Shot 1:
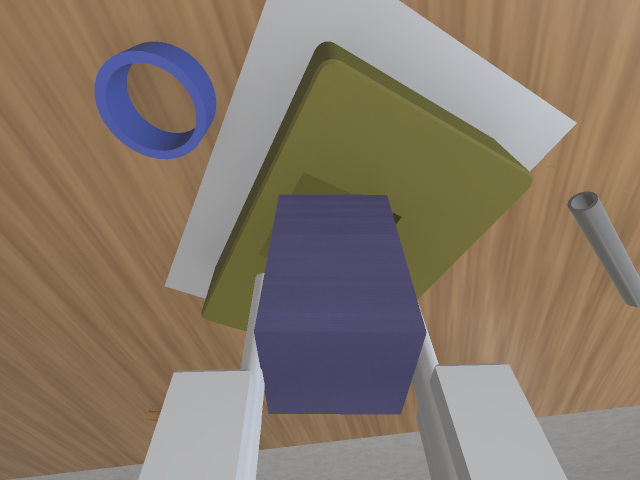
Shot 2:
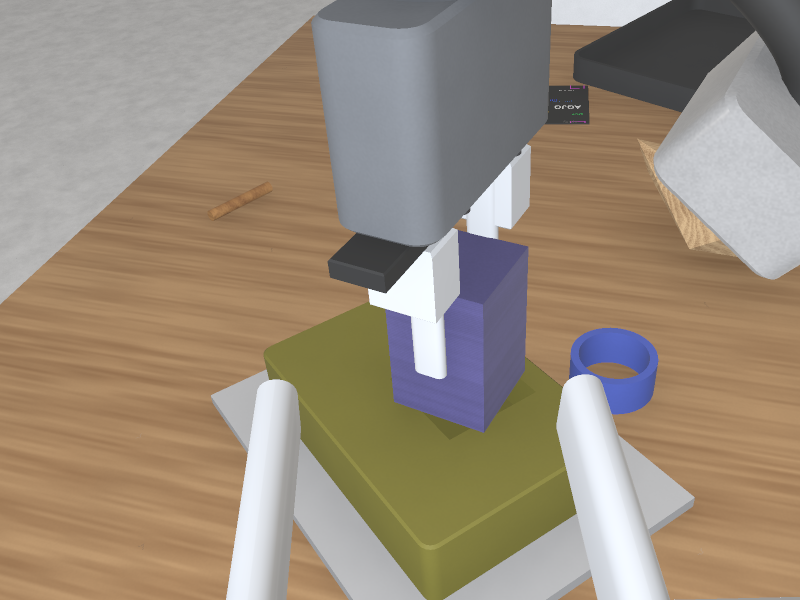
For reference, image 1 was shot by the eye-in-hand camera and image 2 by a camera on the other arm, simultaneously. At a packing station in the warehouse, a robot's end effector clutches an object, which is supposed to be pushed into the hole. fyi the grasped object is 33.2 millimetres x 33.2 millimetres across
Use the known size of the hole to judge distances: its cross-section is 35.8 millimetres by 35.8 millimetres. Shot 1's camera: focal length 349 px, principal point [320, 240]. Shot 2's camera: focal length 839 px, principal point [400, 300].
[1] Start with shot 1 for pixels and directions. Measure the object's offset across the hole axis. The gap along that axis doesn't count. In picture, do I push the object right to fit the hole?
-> No
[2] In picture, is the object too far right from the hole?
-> Yes
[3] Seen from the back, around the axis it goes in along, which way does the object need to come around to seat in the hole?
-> Clockwise
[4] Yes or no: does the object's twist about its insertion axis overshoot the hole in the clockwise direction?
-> No
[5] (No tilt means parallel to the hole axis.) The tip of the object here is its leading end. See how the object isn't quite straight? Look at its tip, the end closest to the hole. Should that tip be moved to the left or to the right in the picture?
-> Left
